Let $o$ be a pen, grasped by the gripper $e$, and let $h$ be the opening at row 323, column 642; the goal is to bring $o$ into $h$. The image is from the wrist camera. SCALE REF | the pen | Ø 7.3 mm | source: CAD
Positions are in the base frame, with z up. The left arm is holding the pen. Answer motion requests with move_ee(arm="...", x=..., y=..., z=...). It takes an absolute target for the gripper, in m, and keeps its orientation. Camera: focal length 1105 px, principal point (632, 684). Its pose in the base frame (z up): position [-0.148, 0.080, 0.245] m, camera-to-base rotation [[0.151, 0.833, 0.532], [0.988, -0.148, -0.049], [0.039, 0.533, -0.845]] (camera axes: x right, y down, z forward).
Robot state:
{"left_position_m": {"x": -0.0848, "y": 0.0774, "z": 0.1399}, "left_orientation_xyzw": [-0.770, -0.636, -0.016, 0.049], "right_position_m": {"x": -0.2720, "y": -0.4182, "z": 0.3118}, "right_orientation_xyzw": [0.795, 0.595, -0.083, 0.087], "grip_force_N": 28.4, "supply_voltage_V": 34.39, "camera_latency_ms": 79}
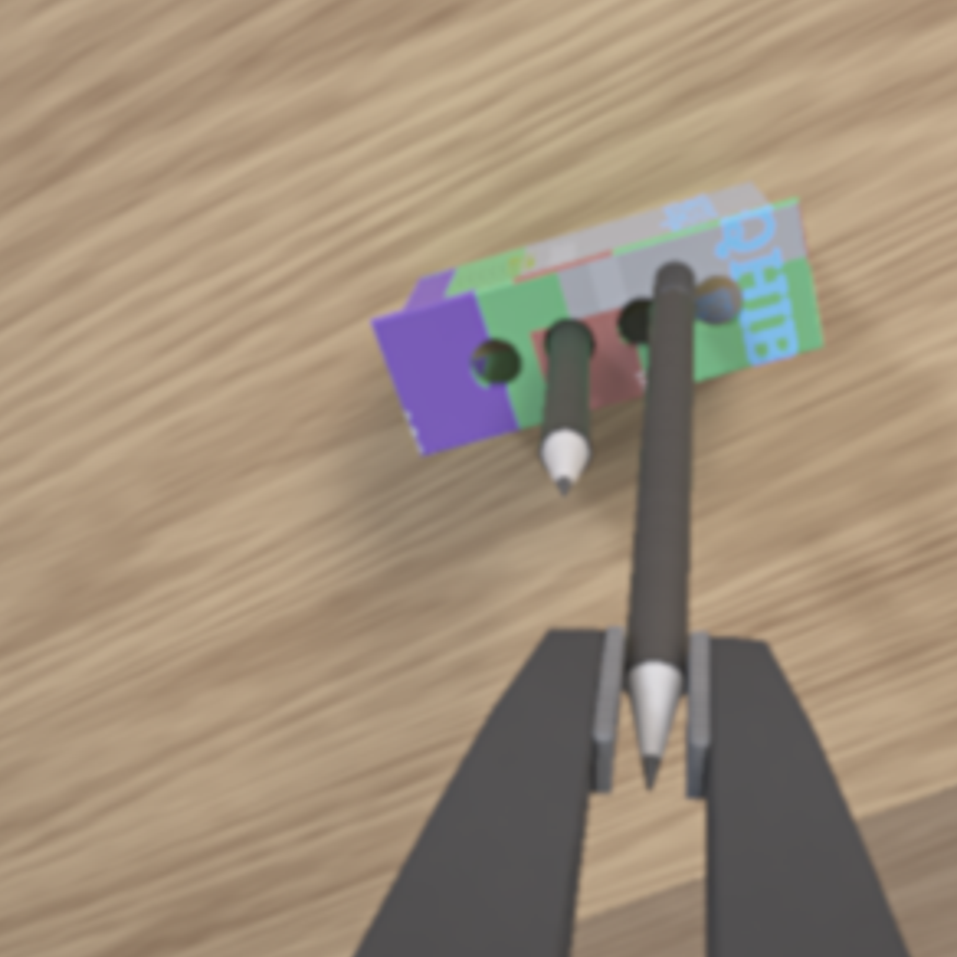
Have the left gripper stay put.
move_ee(arm="left", x=-0.0848, y=0.0774, z=0.1399)
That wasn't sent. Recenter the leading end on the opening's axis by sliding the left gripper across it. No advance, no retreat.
move_ee(arm="left", x=-0.0762, y=0.0710, z=0.1399)
